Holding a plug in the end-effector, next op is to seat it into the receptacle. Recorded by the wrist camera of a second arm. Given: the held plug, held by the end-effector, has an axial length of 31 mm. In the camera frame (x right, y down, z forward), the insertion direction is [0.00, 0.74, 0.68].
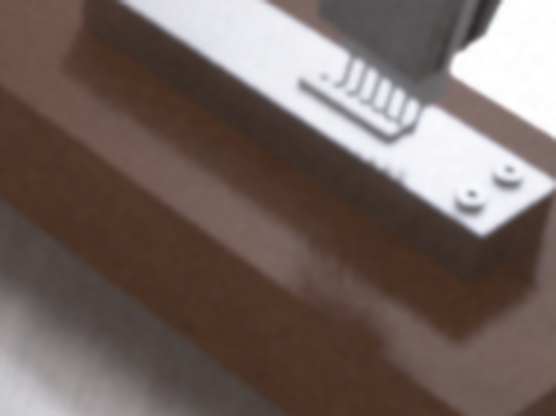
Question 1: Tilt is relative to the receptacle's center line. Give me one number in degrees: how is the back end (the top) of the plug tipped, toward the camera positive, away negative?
+7°

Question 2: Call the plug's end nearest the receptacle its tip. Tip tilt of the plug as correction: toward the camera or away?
As correction, the tip should be tilted 7° toward the camera.

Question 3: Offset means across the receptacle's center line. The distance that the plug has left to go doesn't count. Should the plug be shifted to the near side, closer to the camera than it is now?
No

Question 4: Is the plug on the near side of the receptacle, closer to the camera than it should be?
Yes

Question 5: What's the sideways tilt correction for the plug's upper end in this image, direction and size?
Left, 6°

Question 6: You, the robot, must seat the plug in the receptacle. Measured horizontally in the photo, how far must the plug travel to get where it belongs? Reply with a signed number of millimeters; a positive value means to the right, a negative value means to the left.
-3 mm

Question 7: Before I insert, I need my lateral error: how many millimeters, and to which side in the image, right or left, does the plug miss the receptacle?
3 mm, right

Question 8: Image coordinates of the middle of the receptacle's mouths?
[356, 97]

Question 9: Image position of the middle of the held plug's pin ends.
[377, 109]

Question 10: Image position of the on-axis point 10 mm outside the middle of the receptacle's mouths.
[366, 42]

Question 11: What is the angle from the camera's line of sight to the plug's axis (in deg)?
46 degrees

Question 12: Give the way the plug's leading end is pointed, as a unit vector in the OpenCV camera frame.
[-0.07, 0.63, 0.77]

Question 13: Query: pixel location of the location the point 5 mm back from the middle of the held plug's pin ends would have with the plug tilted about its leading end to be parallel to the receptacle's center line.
[382, 82]

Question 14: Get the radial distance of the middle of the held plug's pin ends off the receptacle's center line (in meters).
0.006 m
